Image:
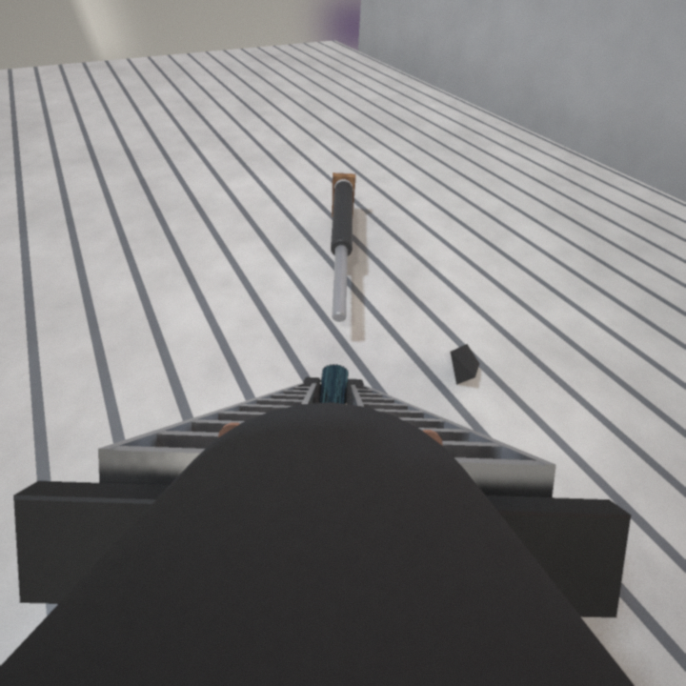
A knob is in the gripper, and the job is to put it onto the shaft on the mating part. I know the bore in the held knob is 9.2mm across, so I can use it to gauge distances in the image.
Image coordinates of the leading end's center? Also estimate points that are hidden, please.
(335, 371)
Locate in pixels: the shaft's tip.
(338, 318)
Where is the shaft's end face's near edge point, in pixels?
(339, 314)
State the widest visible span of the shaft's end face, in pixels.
12
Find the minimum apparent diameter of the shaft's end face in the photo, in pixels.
8
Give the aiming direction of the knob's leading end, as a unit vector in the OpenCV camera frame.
[0.07, -0.78, 0.62]
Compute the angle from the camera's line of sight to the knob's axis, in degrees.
56.8
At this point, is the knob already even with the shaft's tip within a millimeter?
no
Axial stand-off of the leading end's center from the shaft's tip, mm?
36.1 mm
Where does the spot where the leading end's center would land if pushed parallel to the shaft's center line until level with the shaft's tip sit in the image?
(337, 323)
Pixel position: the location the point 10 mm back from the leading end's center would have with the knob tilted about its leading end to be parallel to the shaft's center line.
(334, 387)
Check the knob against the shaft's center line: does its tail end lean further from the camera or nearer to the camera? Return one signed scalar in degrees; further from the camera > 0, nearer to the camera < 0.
0.0
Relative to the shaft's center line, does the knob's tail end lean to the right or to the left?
left
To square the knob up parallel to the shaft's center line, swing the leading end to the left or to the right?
left
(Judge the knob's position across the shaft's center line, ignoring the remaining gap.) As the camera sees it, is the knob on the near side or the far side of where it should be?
the far side
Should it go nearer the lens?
Yes
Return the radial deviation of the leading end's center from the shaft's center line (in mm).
4.8
